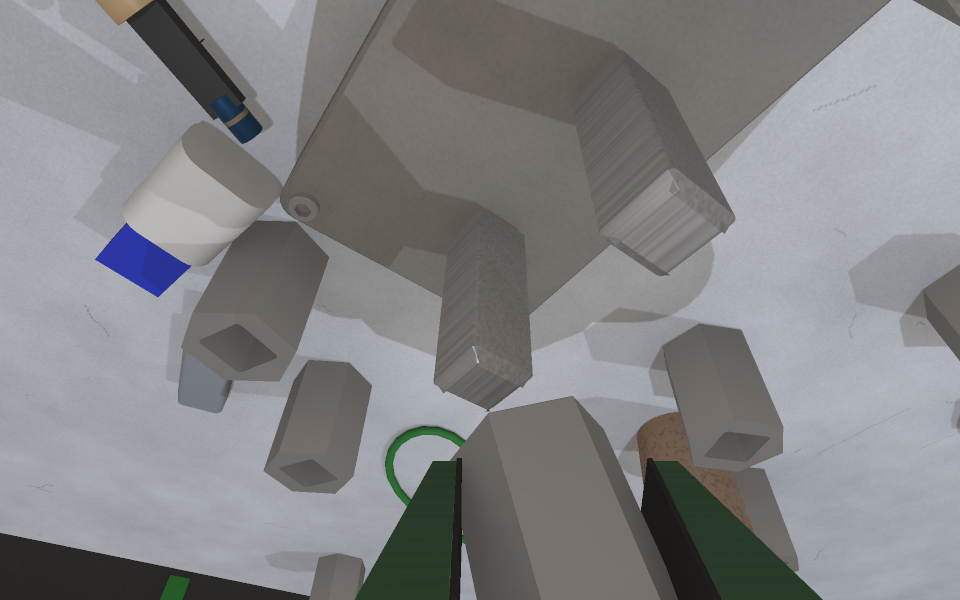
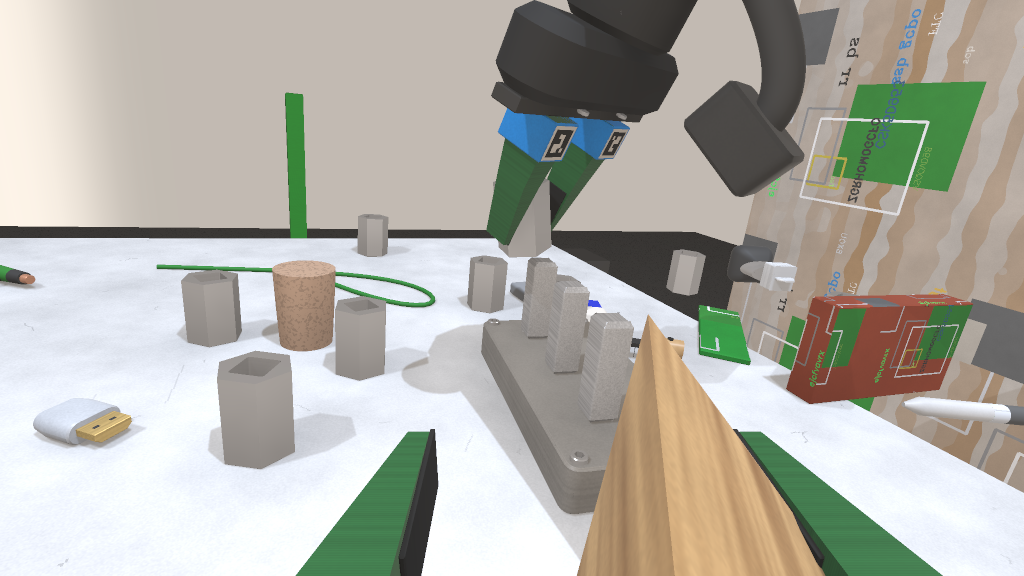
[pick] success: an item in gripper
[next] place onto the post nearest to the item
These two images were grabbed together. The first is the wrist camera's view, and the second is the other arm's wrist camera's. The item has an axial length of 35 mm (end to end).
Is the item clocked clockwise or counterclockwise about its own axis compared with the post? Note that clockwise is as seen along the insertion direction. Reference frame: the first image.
Counterclockwise
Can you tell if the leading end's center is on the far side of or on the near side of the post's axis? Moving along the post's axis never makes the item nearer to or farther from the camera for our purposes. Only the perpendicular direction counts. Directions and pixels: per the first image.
Far side
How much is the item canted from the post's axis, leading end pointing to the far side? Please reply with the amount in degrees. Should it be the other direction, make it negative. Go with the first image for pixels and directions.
-1.2
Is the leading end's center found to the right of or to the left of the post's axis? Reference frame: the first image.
Right
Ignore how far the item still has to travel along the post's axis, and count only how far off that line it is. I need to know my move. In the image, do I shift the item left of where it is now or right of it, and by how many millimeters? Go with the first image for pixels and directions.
Left of it, 7 mm
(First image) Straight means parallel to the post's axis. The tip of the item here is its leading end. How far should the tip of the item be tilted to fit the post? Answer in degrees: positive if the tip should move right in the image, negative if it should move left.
+14.4°
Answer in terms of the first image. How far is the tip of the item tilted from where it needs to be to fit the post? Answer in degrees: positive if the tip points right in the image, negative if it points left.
-14.4°
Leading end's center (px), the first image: [527, 444]
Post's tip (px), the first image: [482, 388]
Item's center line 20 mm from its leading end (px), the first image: [566, 563]
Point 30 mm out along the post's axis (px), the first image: [477, 574]
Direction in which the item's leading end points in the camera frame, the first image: [-0.22, -0.68, 0.70]
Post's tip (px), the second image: [543, 259]
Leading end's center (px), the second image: [524, 247]
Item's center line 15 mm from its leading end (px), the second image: [523, 220]
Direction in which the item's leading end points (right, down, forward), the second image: [0.07, 0.87, 0.48]
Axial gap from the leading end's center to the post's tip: 6 mm
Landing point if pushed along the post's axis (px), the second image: [523, 258]
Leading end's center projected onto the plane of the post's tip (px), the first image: [525, 413]
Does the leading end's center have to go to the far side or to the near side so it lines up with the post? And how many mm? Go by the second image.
Far side, 2 mm
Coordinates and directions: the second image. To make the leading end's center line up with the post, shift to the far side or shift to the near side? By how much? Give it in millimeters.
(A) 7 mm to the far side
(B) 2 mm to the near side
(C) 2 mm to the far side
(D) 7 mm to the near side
C
